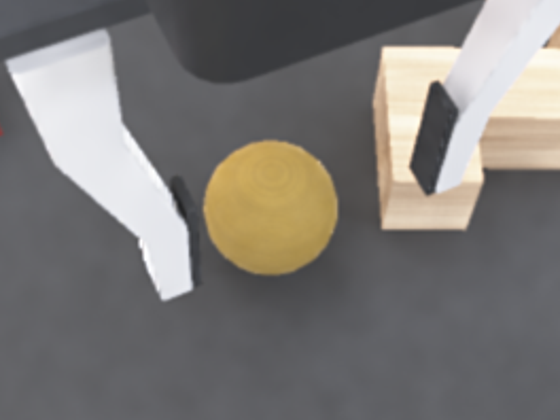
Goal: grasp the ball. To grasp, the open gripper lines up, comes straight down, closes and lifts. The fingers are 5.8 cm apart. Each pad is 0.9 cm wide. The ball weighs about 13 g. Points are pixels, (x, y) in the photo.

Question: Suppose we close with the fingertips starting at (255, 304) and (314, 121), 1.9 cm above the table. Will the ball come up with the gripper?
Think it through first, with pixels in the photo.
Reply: Way in: clear.
The fingers overlap it by 1.6 cm from their tips.
Width at the pads: 3.4 cm
Once gripped, the pads press on it about 10° from head-on.
Weight: about 13 g
Center of mass: (270, 208), 0.4 cm horizontally from the middle of where it's gripped
The pads can hold that.
Answer: Yes
